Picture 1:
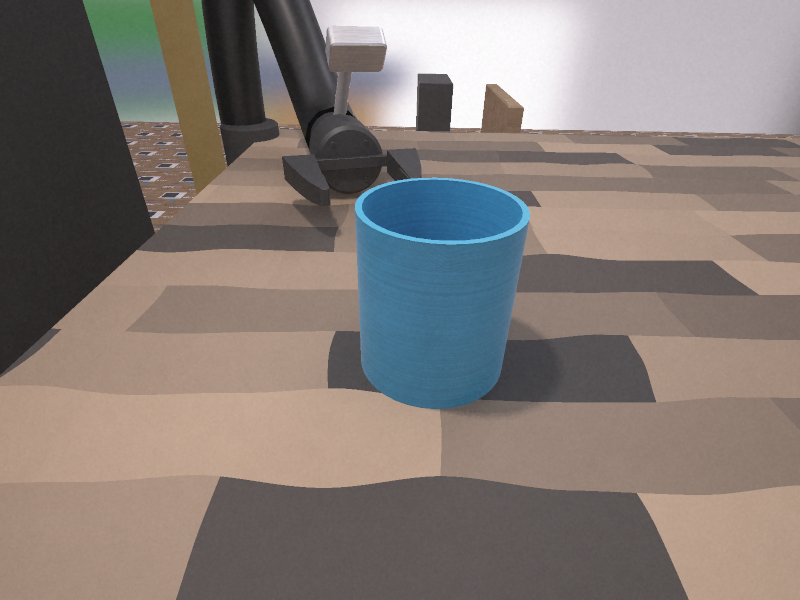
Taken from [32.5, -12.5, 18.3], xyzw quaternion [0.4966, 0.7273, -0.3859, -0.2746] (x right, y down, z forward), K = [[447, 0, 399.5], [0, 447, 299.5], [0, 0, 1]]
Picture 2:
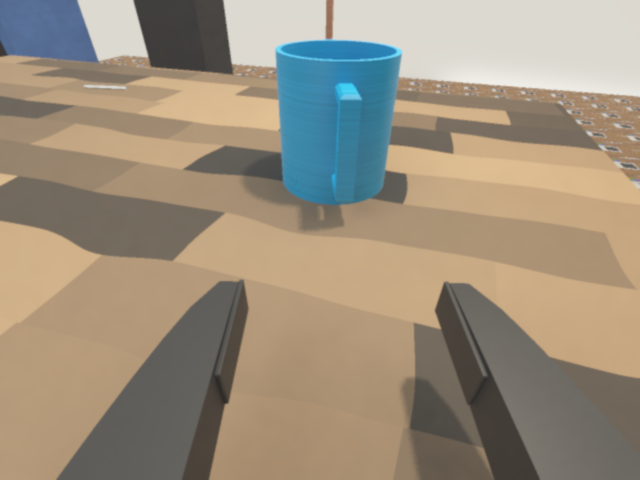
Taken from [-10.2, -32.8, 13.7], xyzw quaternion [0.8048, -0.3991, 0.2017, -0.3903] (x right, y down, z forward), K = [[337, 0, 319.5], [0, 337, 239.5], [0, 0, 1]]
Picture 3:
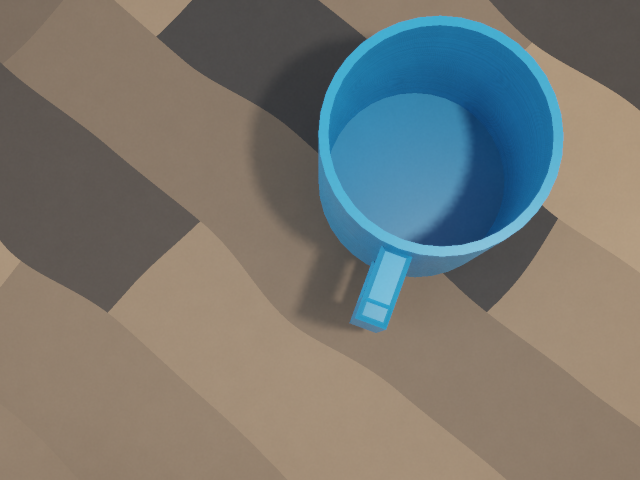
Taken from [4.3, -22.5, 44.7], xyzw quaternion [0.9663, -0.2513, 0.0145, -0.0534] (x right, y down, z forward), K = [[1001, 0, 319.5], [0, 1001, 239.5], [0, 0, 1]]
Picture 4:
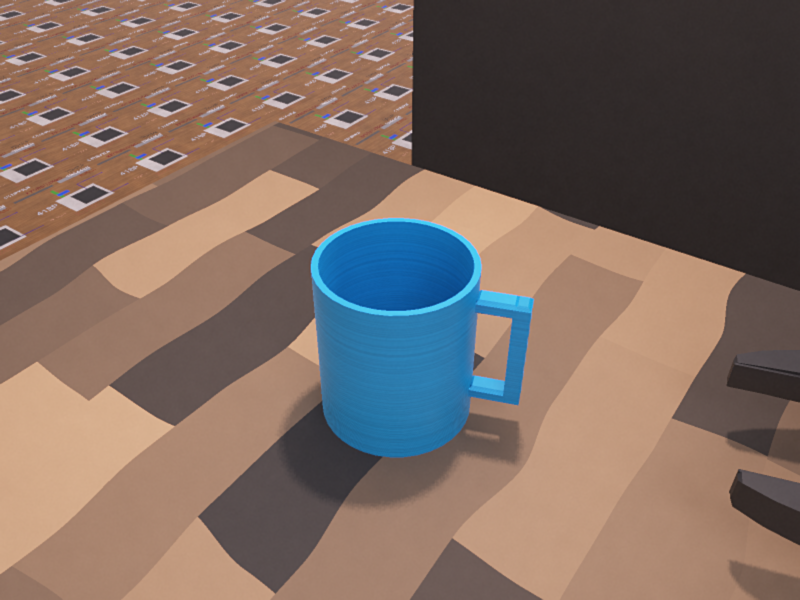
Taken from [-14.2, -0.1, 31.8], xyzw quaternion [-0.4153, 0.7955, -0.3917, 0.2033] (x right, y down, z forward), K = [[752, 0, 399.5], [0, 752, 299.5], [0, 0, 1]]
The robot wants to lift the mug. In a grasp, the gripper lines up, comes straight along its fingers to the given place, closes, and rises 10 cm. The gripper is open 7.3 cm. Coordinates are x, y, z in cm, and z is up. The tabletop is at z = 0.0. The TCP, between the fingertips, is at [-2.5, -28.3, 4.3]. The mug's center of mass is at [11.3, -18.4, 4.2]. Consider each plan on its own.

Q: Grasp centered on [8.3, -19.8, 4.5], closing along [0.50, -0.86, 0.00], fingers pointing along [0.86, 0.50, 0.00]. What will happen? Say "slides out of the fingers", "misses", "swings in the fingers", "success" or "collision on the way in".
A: success

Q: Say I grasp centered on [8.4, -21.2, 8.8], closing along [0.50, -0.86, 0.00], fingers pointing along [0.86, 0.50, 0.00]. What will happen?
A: It's held firmly, and lifts cleanly.

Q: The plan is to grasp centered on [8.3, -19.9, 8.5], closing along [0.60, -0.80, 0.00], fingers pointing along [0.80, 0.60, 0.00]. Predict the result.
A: It's held firmly, and lifts cleanly.

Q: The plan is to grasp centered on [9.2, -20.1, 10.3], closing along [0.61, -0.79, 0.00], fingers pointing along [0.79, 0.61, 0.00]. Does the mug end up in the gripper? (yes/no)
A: no

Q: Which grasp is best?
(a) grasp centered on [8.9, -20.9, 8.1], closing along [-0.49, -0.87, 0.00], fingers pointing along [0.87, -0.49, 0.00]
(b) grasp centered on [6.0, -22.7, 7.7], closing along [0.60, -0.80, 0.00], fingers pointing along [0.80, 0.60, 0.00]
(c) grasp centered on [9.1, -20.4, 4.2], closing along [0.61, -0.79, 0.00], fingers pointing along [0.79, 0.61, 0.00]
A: (c)

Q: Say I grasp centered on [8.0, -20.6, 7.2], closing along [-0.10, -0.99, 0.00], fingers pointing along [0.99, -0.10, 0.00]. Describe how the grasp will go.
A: A finger hits the mug on the way in.
